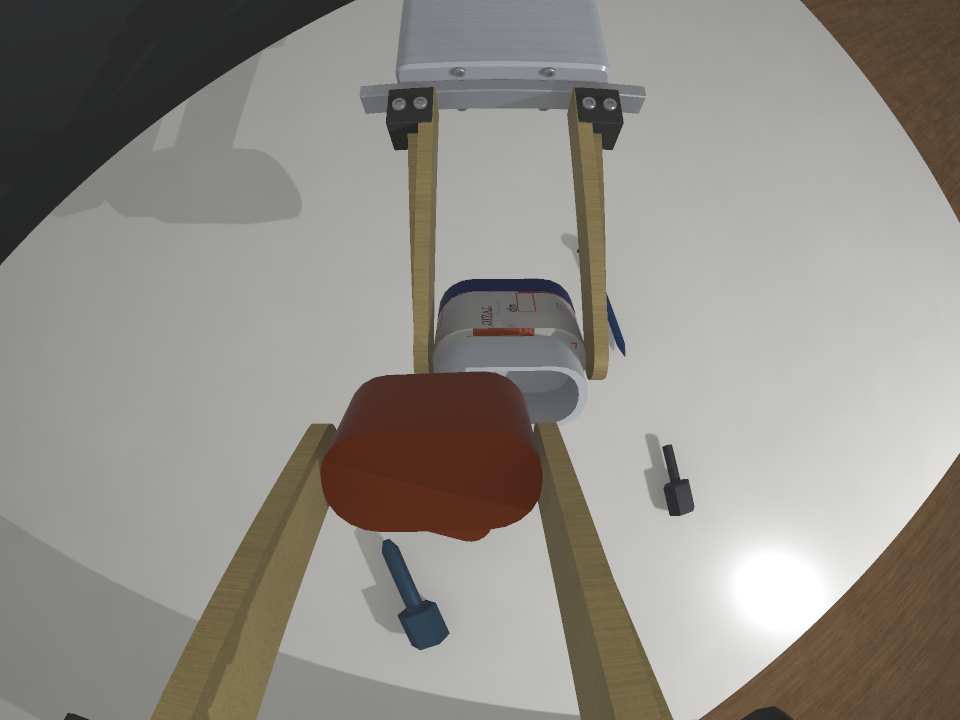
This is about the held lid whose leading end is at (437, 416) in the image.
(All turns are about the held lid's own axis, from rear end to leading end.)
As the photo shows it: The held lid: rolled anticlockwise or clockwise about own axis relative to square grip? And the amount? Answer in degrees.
anticlockwise, 1.9°
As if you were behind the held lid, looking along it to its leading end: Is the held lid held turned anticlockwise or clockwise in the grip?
anticlockwise
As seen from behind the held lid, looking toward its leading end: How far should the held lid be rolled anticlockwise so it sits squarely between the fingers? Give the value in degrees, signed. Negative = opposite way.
-1.9
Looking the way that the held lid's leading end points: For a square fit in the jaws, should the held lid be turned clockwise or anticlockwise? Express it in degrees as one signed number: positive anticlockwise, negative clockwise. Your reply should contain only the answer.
-1.9
